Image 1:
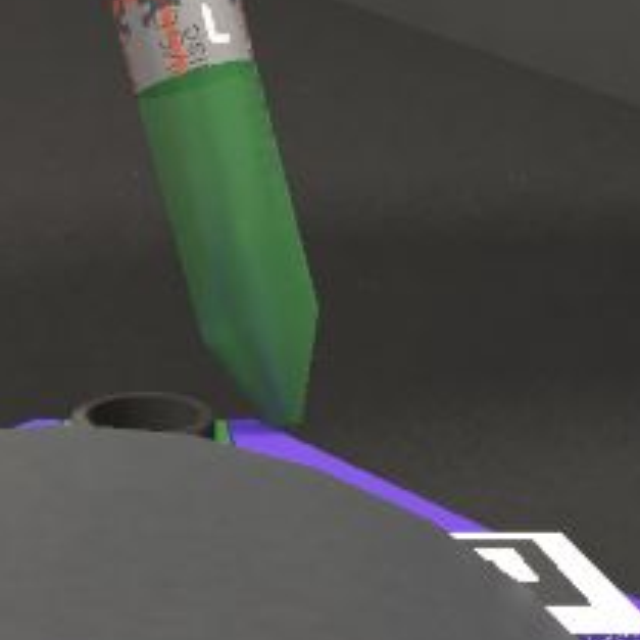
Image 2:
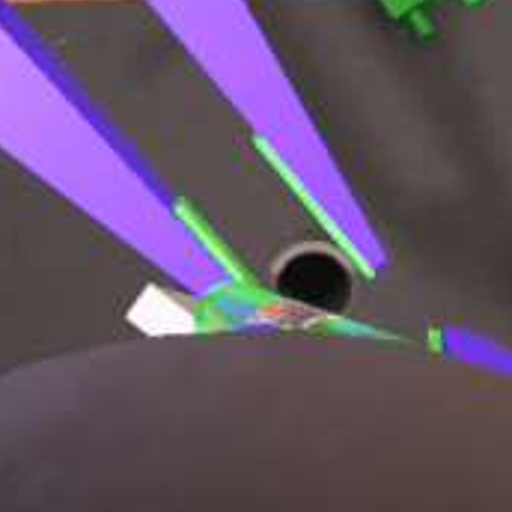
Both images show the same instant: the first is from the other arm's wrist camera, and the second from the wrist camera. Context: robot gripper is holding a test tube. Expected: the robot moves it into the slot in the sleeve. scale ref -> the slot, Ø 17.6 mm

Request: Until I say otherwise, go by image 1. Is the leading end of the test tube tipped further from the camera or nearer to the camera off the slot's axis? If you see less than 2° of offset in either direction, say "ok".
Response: nearer
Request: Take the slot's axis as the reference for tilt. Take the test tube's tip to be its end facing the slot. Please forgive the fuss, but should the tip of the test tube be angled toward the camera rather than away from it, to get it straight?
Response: No
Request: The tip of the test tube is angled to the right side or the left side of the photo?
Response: It is angled to the right side.
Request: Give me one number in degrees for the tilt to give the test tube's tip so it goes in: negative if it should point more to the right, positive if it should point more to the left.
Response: +16°
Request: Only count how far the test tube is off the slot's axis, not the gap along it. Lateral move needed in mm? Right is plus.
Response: -21.4 mm
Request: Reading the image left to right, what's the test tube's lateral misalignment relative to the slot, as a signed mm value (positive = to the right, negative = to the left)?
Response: +21.4 mm
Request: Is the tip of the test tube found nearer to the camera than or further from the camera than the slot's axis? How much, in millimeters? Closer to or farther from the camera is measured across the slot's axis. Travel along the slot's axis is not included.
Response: nearer, 10.5 mm
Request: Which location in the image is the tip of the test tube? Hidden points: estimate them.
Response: x=287, y=425
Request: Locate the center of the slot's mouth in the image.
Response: x=143, y=414
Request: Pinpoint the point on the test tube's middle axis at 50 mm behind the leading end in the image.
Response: x=195, y=76
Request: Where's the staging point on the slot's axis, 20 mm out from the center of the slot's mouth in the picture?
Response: x=141, y=286
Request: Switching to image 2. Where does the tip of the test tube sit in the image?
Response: x=212, y=310
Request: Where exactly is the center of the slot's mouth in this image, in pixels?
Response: x=313, y=288
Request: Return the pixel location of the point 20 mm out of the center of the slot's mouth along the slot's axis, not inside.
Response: x=315, y=300
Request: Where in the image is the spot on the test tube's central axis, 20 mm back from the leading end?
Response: x=237, y=322
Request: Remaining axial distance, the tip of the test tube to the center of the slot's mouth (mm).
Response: 2.3 mm
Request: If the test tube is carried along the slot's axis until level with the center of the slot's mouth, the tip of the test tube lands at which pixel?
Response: x=213, y=309
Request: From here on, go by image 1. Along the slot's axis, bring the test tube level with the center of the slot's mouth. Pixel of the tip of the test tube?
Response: x=286, y=440
